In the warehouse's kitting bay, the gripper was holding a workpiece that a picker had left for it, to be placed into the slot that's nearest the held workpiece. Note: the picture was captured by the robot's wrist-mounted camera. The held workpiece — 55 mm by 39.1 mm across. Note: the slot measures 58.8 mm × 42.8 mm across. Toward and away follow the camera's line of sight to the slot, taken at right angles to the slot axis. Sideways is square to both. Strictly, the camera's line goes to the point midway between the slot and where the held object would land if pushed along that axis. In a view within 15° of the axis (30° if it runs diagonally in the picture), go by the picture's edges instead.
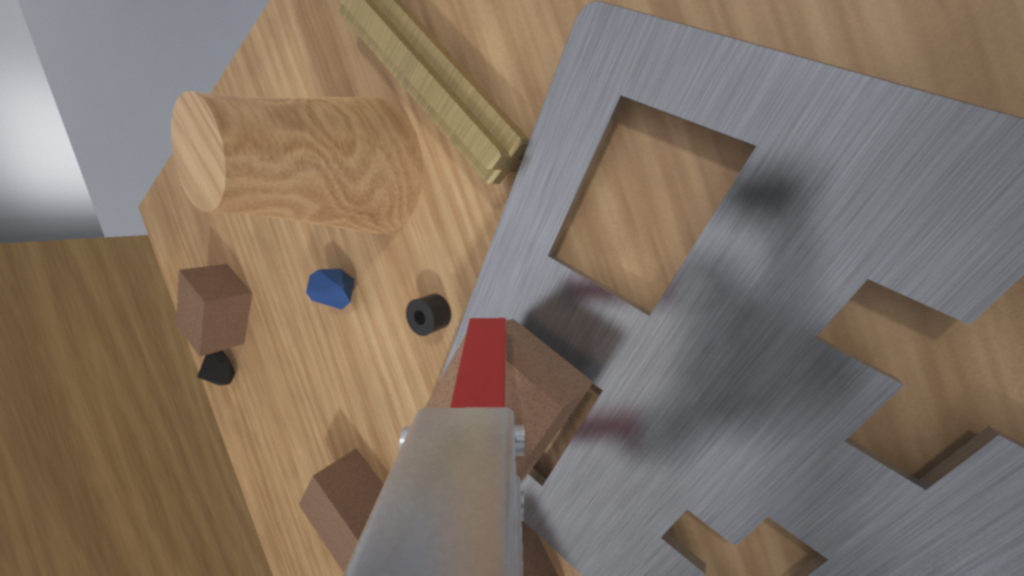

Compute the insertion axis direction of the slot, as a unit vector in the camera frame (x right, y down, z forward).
[0.52, -0.20, 0.83]
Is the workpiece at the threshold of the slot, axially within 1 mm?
No
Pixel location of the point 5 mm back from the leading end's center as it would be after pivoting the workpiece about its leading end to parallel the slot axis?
(510,408)
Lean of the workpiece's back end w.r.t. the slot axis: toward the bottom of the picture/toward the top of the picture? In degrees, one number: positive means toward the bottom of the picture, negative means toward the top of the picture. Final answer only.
-5
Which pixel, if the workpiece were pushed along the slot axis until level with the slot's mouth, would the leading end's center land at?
(529,391)
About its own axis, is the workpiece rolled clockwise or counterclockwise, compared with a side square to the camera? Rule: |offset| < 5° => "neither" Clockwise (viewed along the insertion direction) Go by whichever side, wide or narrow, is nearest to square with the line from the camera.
Counterclockwise
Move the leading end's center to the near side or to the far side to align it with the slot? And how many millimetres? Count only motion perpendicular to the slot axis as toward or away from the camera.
6.6 mm to the far side
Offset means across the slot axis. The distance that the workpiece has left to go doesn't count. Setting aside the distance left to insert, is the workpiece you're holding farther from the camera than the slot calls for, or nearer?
Nearer
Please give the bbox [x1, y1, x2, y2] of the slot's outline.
[470, 328, 602, 486]
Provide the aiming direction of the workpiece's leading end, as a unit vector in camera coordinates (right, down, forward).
[0.48, -0.03, 0.88]
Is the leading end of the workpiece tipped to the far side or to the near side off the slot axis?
Far side
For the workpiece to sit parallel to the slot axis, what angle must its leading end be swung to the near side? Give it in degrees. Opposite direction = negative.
+9
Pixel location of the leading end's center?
(516,402)
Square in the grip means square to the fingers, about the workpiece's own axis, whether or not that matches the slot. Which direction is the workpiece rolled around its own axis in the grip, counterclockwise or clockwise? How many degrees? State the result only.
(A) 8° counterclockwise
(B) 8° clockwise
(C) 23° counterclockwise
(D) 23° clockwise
D
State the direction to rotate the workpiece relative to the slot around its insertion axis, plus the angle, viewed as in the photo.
counterclockwise, 3°
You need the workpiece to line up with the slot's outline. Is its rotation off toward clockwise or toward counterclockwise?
It's off toward clockwise.
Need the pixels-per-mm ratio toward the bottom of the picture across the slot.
2.4
